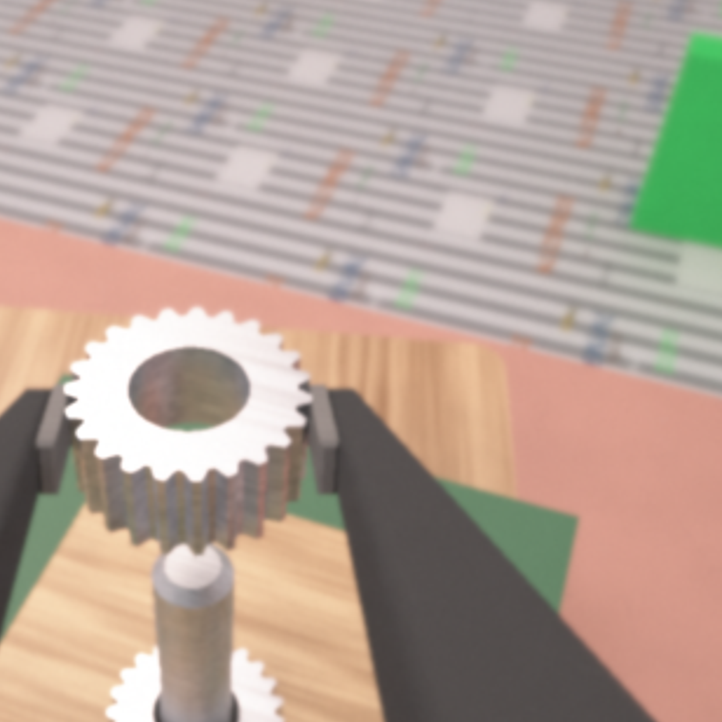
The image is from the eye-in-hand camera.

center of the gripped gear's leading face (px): (190, 464)
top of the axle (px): (193, 565)
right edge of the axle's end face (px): (221, 564)
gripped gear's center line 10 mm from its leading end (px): (189, 411)
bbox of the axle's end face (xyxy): [164, 542, 221, 588]
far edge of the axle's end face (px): (192, 542)
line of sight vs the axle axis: 37°
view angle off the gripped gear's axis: 42°
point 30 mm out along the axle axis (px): (190, 421)
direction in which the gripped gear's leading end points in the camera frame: [0.01, 0.68, 0.73]
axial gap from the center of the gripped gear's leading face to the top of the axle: 20.1 mm
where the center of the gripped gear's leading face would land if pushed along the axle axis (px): (192, 556)

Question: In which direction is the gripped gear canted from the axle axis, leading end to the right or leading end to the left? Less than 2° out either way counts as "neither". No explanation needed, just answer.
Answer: neither

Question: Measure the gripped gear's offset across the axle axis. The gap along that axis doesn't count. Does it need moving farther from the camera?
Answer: No.

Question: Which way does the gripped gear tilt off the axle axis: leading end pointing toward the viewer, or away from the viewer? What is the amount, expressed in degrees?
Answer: 0°

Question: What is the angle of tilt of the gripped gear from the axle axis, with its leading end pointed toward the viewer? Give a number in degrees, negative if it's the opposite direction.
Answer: 0
